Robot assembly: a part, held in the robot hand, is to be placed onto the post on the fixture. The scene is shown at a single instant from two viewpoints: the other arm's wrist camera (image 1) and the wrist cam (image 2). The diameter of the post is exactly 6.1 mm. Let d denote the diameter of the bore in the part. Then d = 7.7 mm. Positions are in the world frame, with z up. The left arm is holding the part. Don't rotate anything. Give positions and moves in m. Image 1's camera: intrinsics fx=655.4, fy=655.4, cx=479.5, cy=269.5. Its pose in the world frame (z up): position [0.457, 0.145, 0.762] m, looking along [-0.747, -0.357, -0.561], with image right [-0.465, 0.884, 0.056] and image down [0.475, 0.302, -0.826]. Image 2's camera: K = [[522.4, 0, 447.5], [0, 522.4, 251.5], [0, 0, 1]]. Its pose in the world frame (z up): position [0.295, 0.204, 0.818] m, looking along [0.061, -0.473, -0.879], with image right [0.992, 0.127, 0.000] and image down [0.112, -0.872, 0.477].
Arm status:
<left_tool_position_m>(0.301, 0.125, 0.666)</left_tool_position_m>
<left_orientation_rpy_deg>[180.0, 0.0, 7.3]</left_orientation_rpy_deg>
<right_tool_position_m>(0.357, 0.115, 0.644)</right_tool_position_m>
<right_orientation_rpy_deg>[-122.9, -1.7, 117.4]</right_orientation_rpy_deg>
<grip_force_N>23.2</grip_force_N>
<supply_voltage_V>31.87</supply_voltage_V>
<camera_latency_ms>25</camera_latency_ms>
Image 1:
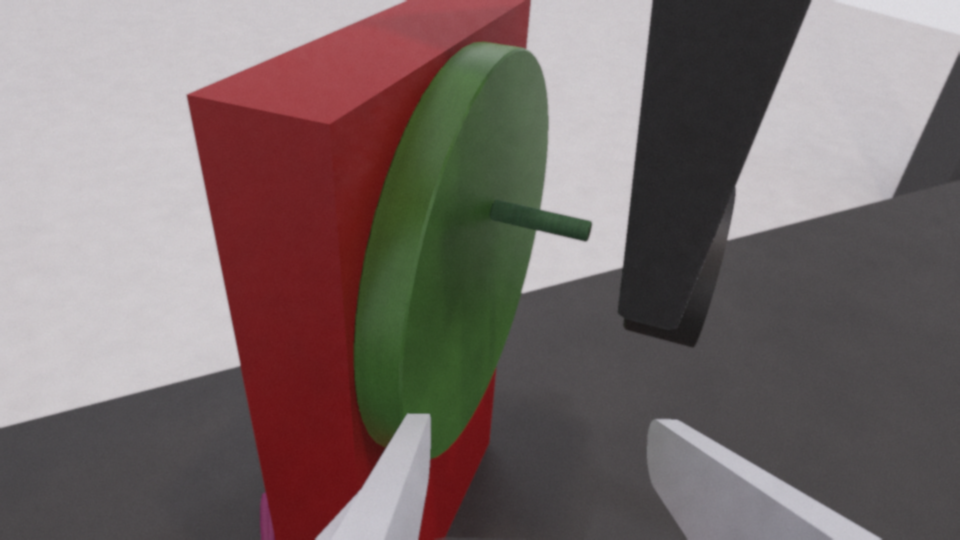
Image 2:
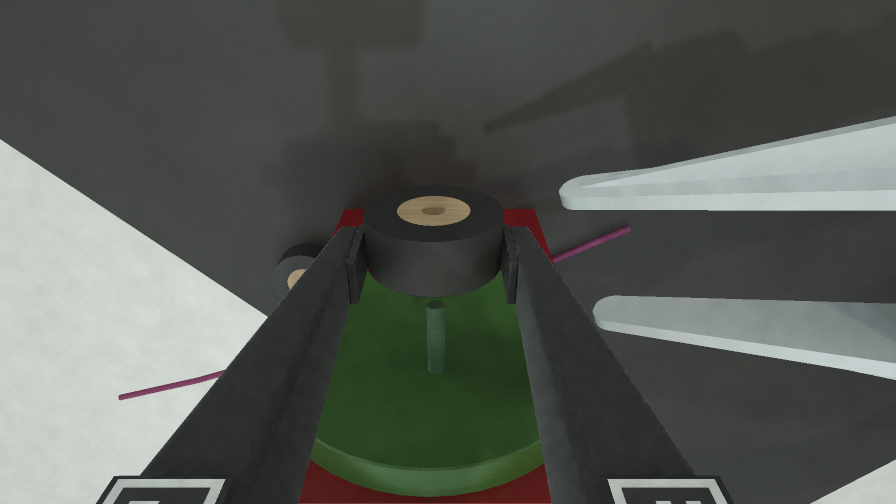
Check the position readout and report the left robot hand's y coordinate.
0.125
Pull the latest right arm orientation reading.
[-122.9, -1.7, 117.4]
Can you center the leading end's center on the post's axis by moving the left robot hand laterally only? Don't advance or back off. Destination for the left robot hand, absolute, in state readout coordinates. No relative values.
(0.301, 0.125, 0.668)
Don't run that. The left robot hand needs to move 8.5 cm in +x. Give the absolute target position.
(0.386, 0.125, 0.666)
